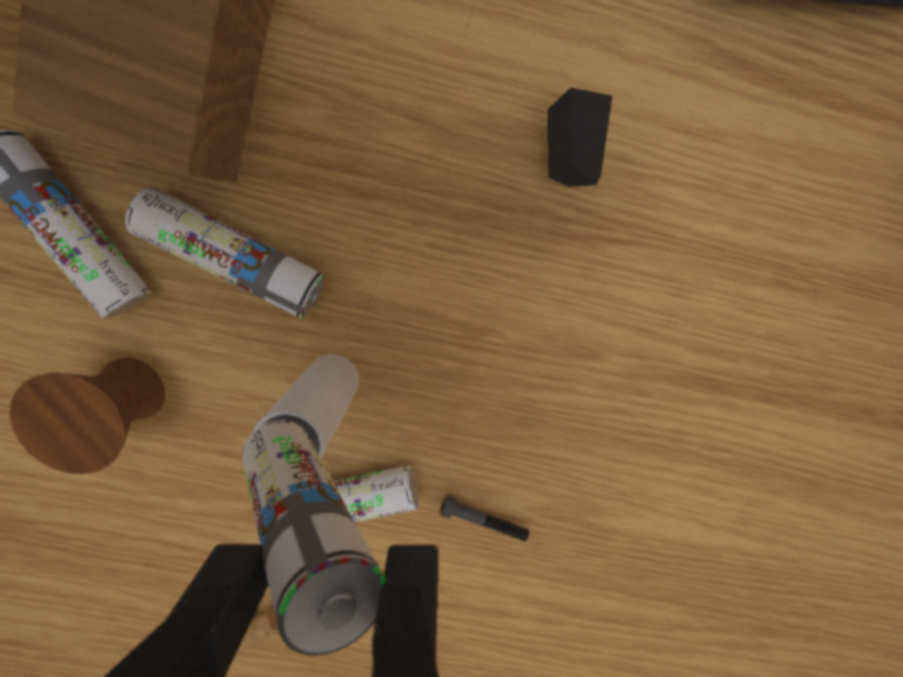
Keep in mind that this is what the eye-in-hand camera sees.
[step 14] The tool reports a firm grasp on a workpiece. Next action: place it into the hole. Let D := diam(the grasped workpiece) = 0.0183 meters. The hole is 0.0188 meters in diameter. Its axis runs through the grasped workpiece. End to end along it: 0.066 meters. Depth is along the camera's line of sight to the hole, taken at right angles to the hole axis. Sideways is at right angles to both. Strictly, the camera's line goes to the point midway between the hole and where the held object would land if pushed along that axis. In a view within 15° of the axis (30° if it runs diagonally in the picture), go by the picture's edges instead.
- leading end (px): x=277, y=450
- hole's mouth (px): x=288, y=443
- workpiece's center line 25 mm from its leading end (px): x=293, y=493
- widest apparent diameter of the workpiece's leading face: 70 px
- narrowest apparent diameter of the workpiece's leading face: 58 px
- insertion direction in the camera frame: [-0.01, -0.28, 0.96]
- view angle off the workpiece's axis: 25°
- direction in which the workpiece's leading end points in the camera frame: [-0.47, -0.23, 0.85]
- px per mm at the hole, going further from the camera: 3.0
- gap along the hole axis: 6 mm
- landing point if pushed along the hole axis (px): x=284, y=440
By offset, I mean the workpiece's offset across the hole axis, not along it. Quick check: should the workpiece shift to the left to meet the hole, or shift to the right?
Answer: It should shift to the right.
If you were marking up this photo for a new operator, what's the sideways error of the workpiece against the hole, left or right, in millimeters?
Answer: Left, 1 mm
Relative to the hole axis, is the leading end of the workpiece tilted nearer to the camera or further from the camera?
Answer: further
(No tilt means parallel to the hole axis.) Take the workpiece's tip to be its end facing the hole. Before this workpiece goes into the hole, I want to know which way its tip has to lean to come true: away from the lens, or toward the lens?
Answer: Toward the lens
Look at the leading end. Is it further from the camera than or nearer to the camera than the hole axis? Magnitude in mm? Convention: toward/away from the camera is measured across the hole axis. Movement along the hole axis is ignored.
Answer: 0 mm
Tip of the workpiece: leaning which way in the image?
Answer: Left
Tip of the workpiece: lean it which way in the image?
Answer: Right
